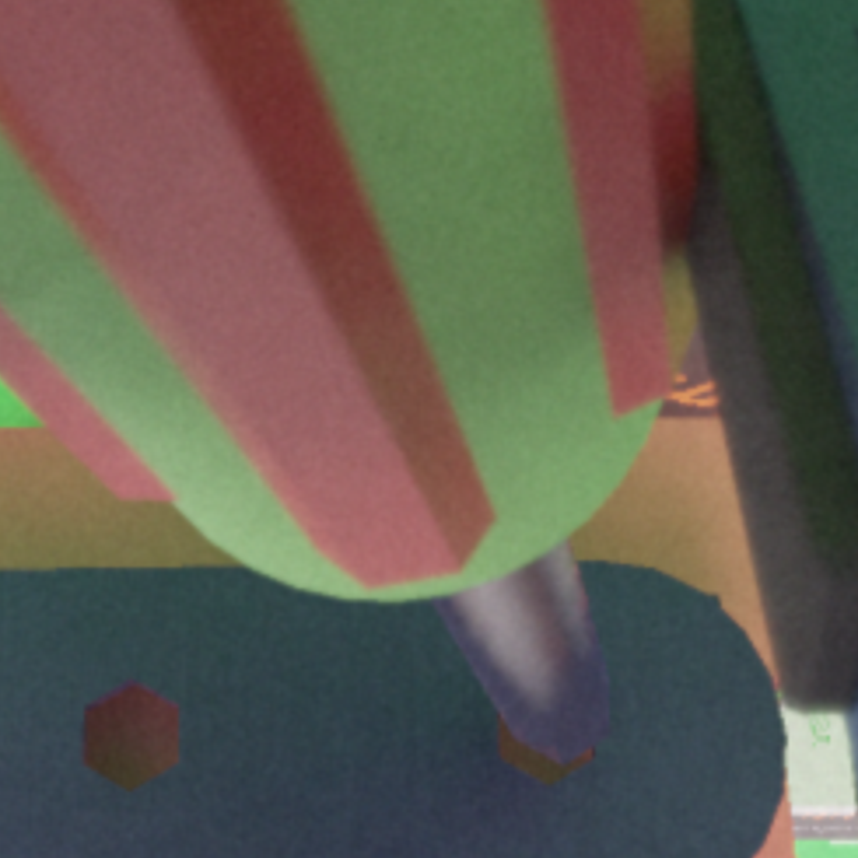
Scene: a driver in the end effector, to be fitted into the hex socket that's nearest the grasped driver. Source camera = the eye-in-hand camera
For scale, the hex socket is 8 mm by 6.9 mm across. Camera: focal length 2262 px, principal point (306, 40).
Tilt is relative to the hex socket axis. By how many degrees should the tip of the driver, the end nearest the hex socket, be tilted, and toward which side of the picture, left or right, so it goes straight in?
9.4° to the left
